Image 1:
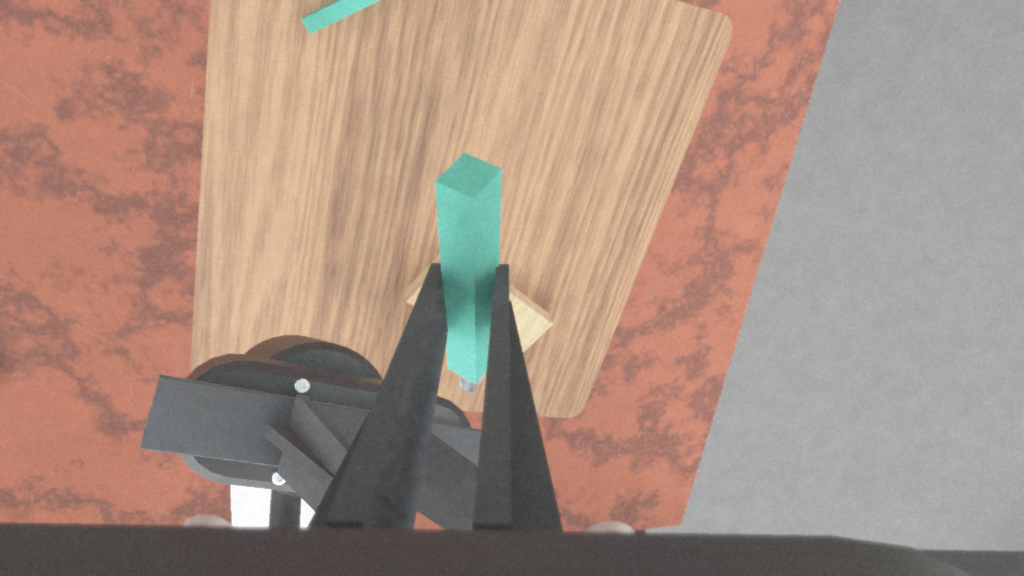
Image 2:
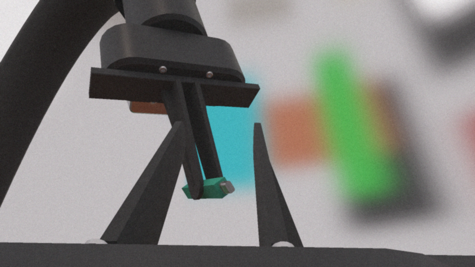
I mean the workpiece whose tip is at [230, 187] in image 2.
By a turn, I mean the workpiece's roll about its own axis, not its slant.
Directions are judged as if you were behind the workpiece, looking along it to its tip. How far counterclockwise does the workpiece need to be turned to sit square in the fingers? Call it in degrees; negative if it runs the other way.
31
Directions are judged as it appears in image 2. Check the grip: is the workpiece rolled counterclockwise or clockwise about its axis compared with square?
counterclockwise
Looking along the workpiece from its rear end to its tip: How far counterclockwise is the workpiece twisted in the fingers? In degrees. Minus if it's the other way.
-31
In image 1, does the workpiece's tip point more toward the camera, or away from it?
away
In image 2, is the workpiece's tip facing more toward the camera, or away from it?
toward
